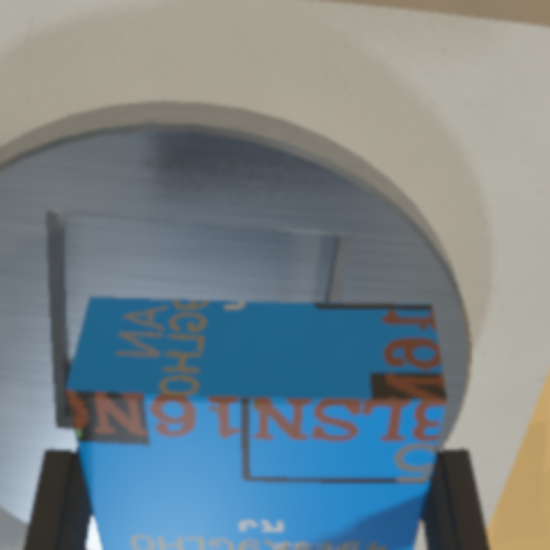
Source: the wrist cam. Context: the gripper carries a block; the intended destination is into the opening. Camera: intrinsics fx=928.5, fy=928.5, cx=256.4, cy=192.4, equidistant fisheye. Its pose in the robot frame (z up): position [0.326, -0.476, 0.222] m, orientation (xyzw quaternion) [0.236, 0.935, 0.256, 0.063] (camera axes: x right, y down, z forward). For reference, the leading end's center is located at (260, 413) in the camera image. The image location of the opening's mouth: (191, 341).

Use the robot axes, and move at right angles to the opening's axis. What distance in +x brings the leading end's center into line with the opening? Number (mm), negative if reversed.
16

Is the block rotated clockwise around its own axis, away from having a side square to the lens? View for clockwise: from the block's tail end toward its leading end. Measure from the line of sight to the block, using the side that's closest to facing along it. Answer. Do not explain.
no

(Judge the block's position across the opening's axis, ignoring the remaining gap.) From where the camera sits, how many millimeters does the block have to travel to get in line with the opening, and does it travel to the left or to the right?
13 mm, to the left

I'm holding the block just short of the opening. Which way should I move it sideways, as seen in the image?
Left.

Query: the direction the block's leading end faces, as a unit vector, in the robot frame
[-0.07, -0.05, -1.00]

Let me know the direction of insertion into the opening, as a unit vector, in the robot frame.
[0.00, 0.00, -1.00]

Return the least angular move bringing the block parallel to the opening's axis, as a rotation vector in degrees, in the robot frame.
[3, -4, 0]

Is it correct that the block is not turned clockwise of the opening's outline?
Yes

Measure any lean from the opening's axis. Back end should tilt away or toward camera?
toward

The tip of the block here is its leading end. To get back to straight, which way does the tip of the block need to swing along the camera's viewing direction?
Away from the camera

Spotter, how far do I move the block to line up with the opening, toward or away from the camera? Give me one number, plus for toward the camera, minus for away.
-10 mm

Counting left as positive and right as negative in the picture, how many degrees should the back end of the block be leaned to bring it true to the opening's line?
-2.0°

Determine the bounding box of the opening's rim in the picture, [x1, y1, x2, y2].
[56, 218, 341, 441]

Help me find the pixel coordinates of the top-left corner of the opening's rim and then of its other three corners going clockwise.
(56, 218), (341, 241), (305, 441), (64, 422)

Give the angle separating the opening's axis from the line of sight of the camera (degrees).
39.9

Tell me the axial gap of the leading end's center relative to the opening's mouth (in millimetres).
30

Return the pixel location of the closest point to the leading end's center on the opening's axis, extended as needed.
(182, 448)

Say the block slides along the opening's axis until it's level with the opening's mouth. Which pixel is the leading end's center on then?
(259, 306)
